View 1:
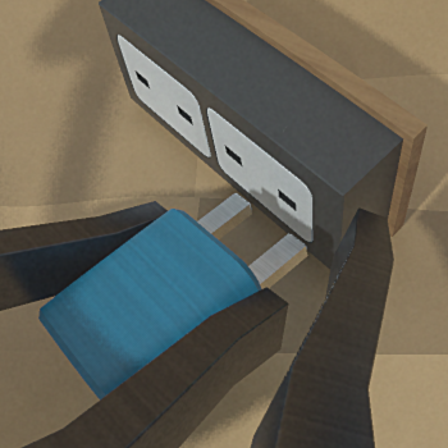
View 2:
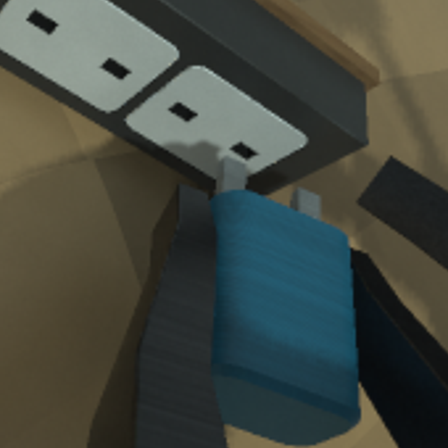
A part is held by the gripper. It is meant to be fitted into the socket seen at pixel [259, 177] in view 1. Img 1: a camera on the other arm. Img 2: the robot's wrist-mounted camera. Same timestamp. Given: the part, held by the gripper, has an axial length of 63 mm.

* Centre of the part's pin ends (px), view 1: (271, 222)
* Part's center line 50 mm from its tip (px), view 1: (121, 341)
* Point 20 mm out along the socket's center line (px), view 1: (208, 222)
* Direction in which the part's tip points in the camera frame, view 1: [0.71, -0.57, 0.42]
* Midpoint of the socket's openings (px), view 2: (214, 132)
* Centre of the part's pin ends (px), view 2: (269, 178)
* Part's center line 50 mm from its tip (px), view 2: (263, 354)
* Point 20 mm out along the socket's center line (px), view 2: (206, 191)
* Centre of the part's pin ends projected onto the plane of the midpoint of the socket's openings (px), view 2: (270, 149)
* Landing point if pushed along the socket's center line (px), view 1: (297, 198)
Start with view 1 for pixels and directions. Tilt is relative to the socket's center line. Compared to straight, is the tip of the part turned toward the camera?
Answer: No
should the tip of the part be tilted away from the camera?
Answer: no
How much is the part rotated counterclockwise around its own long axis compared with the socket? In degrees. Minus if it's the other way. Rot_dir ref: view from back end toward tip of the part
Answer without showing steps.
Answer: 13.4
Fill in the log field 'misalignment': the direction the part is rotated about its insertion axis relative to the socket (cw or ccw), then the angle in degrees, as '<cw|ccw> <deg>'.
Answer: ccw 13.4
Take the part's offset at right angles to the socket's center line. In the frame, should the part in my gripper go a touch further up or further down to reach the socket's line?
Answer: up
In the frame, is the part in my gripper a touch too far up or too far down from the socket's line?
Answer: down
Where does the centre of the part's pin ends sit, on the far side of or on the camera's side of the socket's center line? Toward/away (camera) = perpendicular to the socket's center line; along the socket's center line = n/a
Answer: Camera's side
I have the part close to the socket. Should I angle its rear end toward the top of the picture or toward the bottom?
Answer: Bottom
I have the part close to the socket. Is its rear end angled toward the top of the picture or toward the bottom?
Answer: Top
